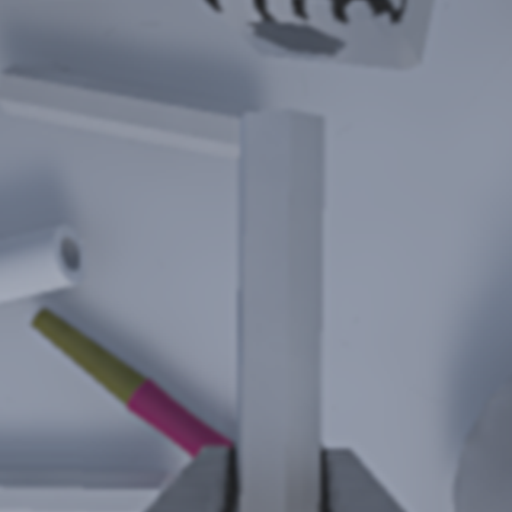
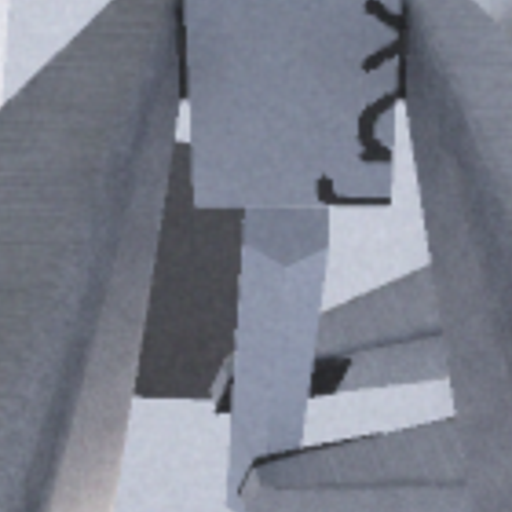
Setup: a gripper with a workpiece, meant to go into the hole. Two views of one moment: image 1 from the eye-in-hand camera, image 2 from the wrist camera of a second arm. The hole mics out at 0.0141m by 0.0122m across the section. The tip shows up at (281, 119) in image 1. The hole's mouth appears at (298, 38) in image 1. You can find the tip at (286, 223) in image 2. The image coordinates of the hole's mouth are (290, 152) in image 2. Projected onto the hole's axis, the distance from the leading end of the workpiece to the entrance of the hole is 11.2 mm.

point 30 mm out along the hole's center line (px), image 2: (290, 329)
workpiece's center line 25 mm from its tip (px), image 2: (275, 333)
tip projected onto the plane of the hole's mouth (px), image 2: (286, 153)
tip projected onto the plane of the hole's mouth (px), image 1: (298, 39)
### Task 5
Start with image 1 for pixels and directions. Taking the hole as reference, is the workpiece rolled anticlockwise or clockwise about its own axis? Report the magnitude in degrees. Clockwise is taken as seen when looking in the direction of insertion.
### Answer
0.0°
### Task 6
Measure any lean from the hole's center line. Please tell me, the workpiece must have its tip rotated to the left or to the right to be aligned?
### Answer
To the right.
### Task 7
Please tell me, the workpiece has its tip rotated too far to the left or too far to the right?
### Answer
Too far to the left.
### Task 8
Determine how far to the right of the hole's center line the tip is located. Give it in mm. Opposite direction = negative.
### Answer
0.0
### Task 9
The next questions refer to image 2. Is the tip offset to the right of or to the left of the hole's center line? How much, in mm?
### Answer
0.5 mm left
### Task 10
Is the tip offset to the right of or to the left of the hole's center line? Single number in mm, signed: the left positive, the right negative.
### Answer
0.5
